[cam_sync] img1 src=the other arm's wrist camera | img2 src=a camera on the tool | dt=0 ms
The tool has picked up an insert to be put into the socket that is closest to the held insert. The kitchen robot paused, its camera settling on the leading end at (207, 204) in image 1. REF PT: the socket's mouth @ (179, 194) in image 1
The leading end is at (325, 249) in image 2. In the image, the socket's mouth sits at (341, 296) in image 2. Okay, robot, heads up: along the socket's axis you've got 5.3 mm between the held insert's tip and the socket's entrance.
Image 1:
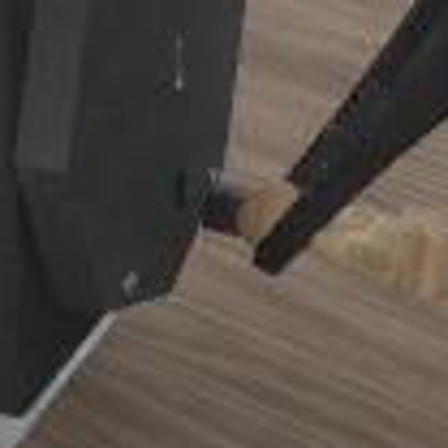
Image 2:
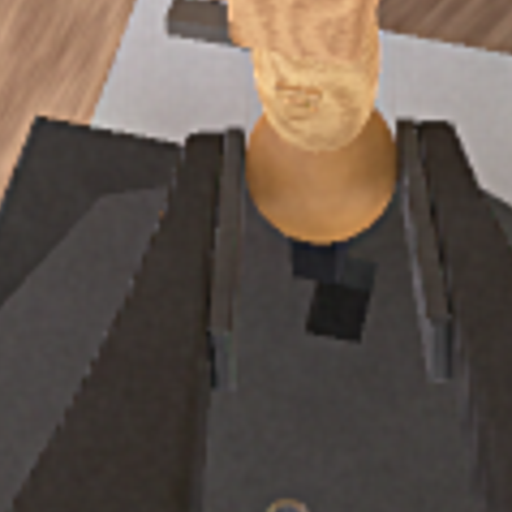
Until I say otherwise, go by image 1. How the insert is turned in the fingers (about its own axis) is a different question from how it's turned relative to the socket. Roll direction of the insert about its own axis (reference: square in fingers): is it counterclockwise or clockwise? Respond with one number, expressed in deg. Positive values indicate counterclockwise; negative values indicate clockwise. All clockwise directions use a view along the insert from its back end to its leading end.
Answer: -17
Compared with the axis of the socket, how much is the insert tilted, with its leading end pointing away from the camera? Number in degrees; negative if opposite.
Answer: -6
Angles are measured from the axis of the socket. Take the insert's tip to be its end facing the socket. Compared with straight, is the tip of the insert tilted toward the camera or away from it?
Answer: The tip is tilted 6° toward the camera.
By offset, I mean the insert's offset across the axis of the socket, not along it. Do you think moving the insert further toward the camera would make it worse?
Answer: No
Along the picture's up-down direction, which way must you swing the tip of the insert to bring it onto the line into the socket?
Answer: Downward
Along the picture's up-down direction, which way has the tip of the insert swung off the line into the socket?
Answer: Upward
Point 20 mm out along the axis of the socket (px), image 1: (270, 207)
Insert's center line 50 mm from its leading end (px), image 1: (437, 256)
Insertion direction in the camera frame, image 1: [-0.97, -0.13, 0.22]
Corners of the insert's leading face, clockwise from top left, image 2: (314, 214), (356, 223), (337, 285), (294, 276)
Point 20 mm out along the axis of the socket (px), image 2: (344, 211)
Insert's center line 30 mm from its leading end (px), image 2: (317, 75)
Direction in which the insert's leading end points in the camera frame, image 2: [0.02, 0.66, 0.75]
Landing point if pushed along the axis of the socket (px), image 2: (325, 271)
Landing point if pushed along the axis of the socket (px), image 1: (183, 201)
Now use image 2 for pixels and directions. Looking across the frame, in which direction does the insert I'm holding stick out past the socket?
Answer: To the left.
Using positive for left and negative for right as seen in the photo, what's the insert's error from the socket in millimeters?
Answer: +1.9 mm
